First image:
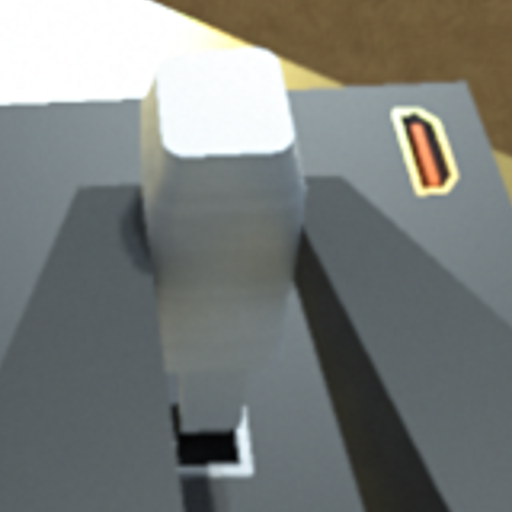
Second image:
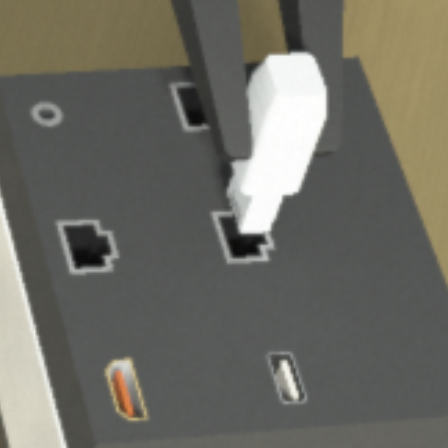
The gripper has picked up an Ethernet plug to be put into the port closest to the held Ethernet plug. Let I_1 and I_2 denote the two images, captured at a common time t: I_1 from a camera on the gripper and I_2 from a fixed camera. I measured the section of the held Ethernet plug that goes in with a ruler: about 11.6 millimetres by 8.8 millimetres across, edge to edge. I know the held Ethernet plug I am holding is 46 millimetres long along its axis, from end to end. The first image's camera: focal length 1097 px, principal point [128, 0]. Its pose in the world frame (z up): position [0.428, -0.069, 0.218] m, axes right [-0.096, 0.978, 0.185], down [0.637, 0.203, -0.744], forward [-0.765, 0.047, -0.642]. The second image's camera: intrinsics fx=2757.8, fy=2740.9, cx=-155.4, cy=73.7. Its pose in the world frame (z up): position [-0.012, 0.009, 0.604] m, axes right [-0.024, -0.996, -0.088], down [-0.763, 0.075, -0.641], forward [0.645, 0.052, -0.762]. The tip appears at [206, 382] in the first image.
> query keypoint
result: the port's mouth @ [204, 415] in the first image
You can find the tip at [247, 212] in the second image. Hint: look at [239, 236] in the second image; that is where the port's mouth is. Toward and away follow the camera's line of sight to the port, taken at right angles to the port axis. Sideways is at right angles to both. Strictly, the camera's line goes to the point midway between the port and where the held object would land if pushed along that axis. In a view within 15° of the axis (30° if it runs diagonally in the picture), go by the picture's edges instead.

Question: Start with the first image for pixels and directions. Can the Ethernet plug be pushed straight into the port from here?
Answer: Yes. It's lined up and straight, so push it straight in.
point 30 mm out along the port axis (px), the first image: [213, 266]
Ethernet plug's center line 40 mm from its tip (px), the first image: [219, 149]
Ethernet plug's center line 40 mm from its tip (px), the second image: [288, 95]
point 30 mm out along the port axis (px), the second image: [269, 151]
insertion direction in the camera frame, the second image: [-0.11, 0.67, 0.74]
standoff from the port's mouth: 8.1 mm
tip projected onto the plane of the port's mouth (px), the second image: [239, 234]
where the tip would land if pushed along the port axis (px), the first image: [204, 418]
